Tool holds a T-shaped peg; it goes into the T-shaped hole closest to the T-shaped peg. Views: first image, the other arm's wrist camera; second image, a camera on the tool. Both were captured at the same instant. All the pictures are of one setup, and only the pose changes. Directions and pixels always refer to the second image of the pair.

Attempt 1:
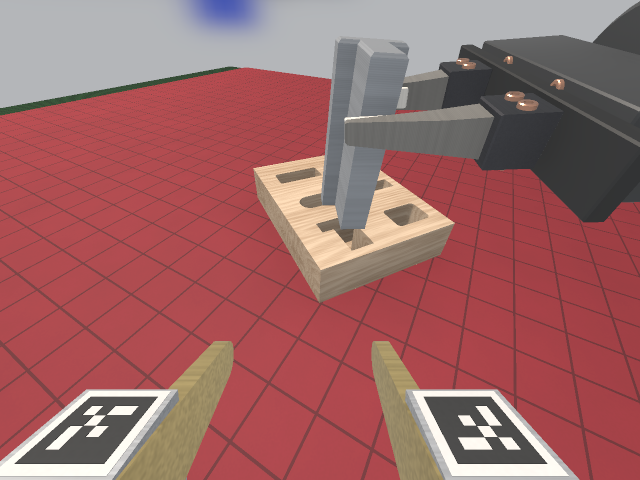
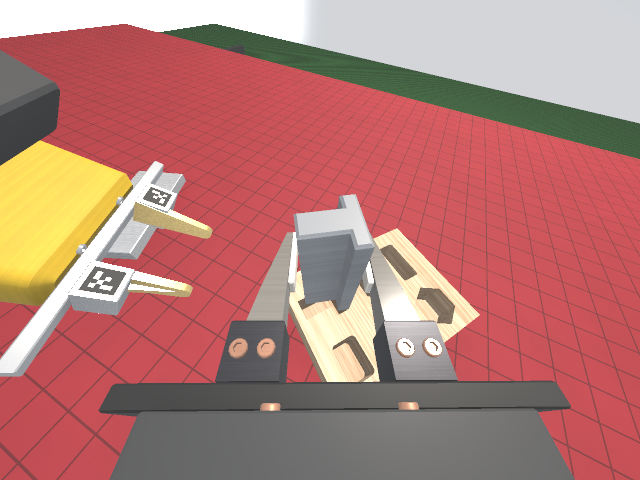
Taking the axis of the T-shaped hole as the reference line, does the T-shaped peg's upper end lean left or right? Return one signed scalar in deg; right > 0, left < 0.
-3
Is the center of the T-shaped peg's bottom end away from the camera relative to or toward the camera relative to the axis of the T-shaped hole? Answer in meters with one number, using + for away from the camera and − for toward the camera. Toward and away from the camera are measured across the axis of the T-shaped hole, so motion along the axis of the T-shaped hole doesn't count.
+0.0023
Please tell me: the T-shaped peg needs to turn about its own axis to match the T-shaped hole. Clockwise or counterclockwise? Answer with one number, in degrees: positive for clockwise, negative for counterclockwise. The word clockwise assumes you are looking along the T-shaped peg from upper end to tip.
-20
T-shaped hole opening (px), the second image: (320, 301)
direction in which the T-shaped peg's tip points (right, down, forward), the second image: [-0.01, 0.56, 0.83]

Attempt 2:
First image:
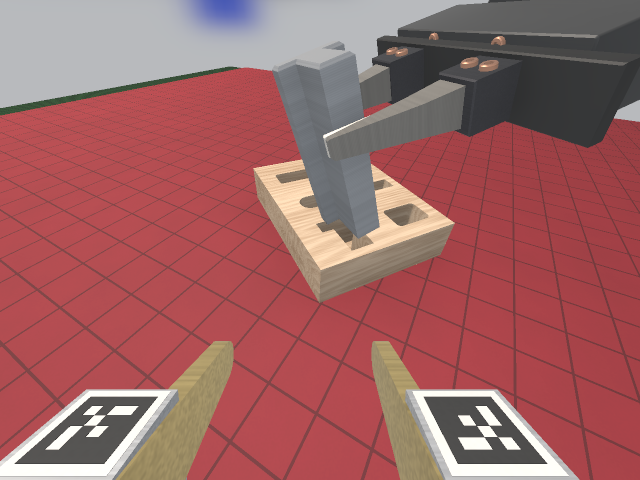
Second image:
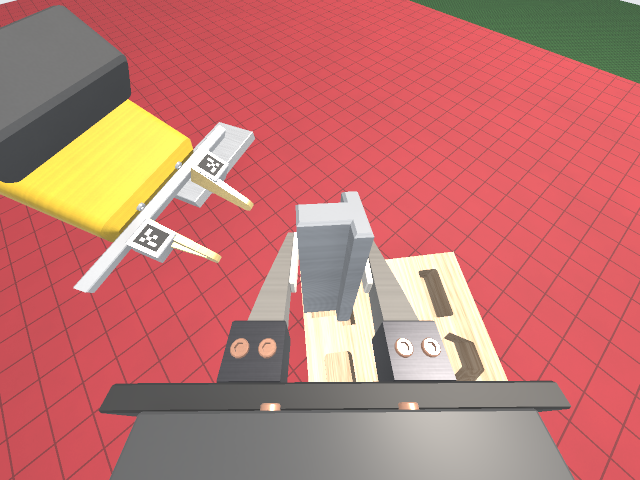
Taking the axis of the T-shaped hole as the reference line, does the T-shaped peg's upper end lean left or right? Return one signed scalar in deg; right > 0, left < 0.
+2
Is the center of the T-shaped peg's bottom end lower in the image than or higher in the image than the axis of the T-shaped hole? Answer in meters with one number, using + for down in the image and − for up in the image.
+0.0002
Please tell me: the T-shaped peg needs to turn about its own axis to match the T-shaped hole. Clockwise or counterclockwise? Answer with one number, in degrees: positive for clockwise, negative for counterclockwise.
-1
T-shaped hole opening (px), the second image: (331, 304)
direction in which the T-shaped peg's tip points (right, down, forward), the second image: [-0.02, 0.67, 0.74]

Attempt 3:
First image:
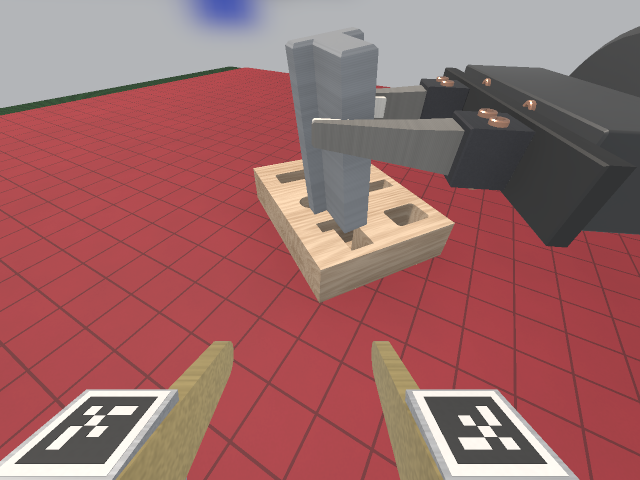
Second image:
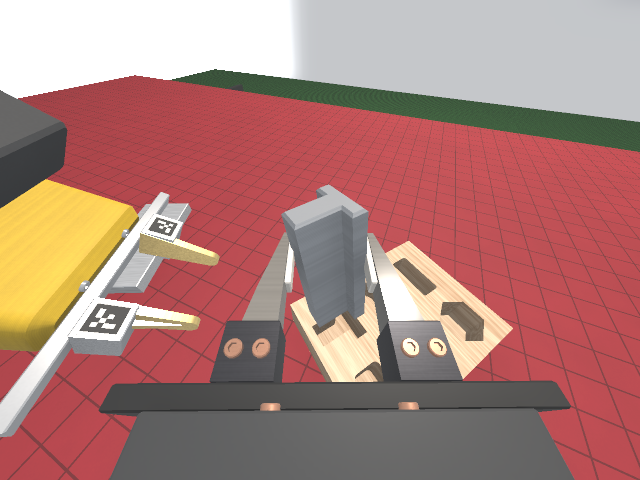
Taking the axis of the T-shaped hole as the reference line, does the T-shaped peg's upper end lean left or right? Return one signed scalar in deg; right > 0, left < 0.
-9
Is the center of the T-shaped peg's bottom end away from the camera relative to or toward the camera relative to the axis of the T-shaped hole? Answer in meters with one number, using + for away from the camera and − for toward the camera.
+0.0041
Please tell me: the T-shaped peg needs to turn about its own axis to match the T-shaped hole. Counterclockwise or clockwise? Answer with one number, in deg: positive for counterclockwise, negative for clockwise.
+1
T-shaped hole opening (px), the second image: (336, 324)
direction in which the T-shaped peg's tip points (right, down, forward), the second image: [0.12, 0.74, 0.66]

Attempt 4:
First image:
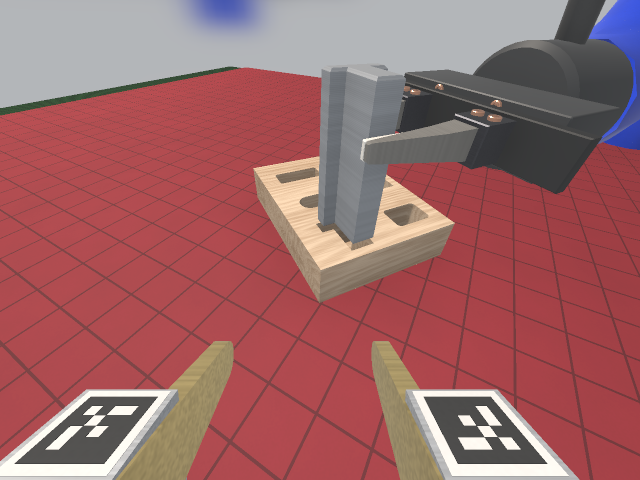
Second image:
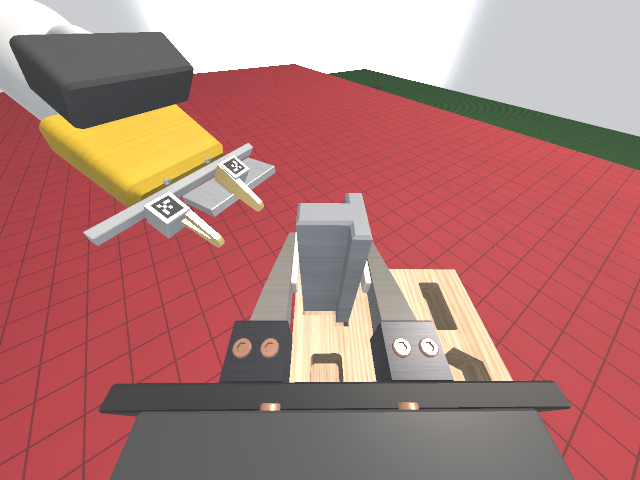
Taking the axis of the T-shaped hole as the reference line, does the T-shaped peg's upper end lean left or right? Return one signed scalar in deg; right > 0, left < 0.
0
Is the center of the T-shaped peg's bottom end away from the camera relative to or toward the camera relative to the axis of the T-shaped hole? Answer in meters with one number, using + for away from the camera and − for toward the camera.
0.0000
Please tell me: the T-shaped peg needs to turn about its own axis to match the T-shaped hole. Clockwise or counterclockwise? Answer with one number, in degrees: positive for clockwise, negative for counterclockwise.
0
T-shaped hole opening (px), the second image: (324, 304)
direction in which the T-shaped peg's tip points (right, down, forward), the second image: [-0.02, 0.67, 0.74]

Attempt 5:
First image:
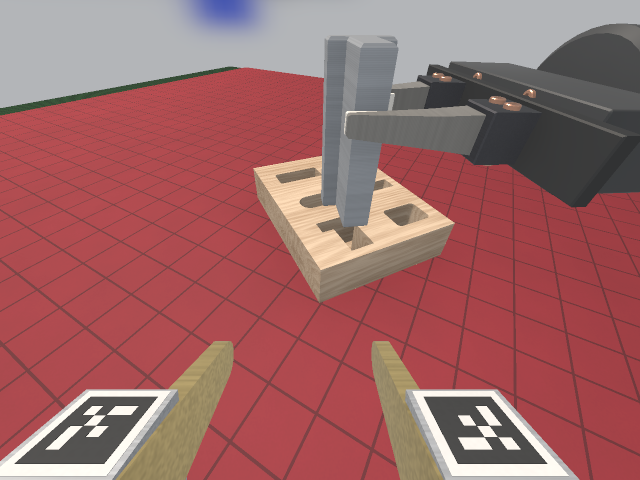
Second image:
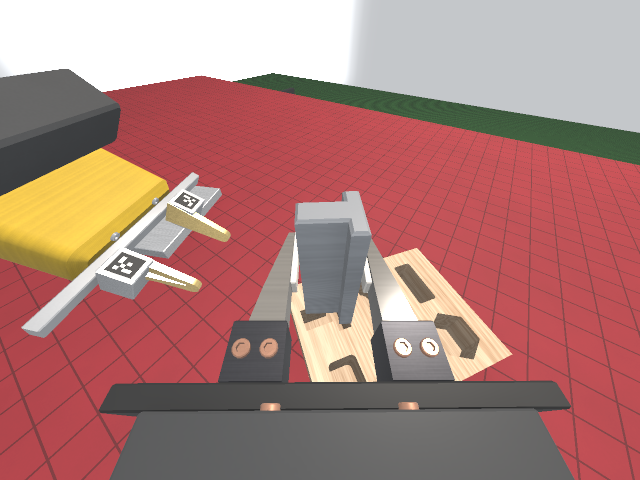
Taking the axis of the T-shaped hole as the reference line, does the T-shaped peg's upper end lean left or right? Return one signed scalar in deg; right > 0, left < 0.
-1
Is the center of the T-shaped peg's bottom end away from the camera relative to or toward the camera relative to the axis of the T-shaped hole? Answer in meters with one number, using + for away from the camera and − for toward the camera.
+0.0011
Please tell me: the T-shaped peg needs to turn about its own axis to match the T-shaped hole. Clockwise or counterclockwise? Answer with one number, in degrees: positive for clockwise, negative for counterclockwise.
-18
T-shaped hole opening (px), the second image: (323, 313)
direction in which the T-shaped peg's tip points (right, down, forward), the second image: [0.01, 0.70, 0.72]
